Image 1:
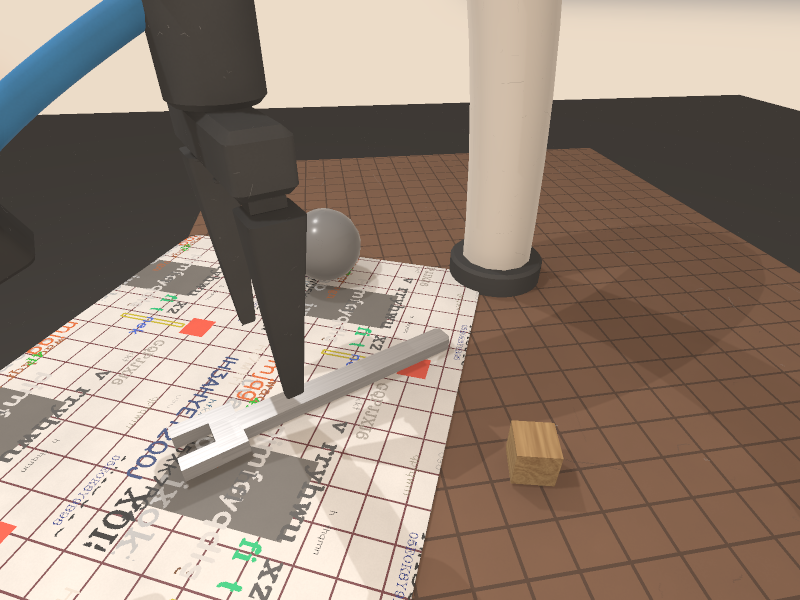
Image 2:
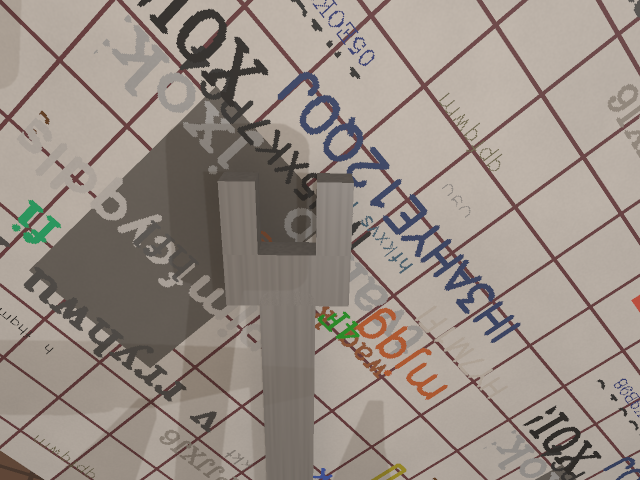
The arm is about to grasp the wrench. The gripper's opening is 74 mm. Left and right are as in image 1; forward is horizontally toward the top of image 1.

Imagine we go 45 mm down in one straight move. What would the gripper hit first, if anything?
Nothing
